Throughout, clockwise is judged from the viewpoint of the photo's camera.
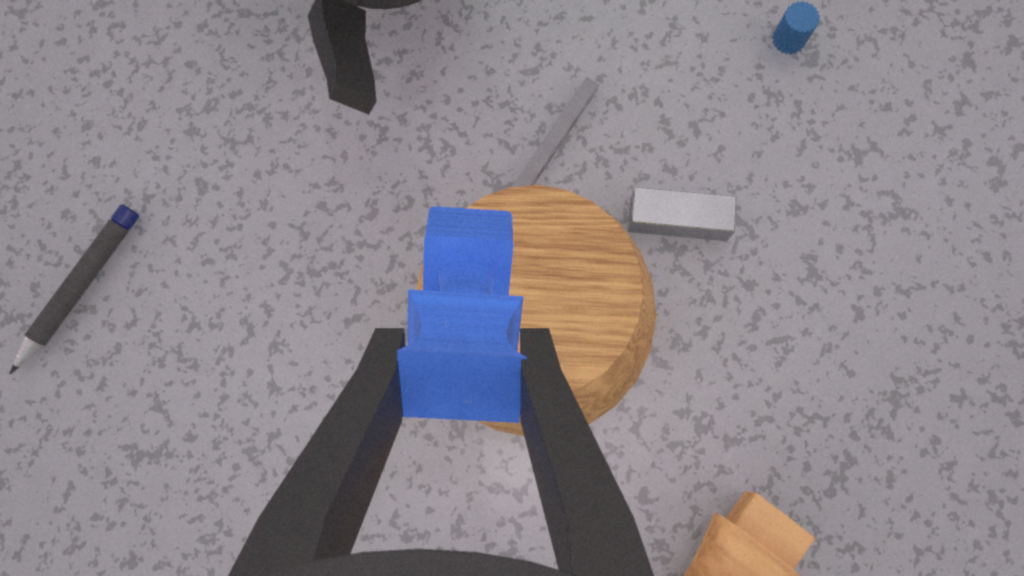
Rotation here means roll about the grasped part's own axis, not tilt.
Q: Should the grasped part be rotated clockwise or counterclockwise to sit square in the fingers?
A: counterclockwise
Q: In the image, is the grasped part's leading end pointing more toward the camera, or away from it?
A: away
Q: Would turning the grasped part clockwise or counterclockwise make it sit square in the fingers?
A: counterclockwise
